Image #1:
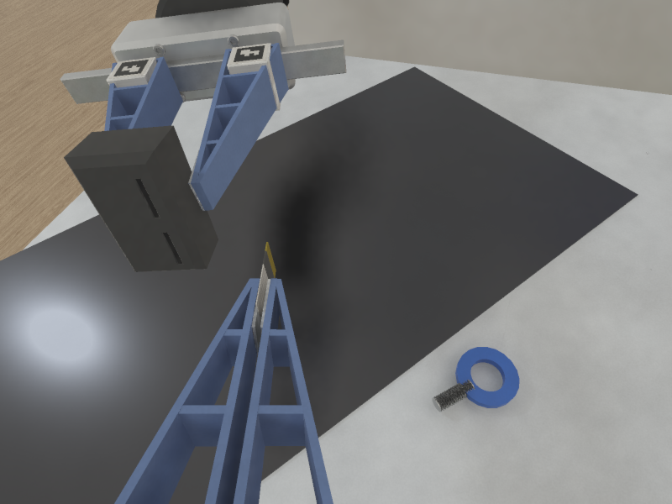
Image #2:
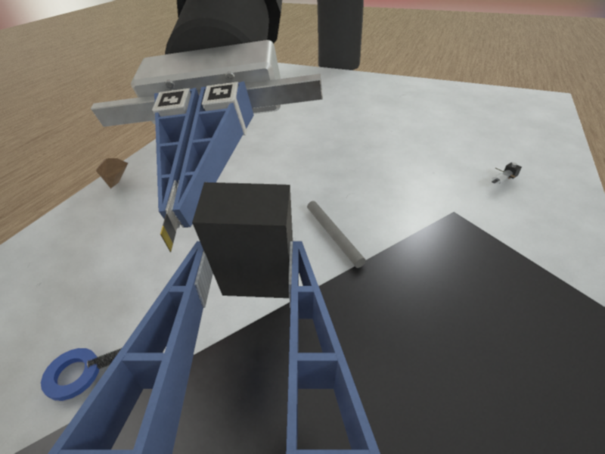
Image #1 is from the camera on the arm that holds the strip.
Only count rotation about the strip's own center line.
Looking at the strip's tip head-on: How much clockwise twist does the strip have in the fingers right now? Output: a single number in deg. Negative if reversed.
7
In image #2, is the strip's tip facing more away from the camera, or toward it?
Toward
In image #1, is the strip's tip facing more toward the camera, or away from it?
Away
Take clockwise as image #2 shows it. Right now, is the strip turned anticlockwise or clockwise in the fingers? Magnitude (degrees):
Clockwise, 7 deg
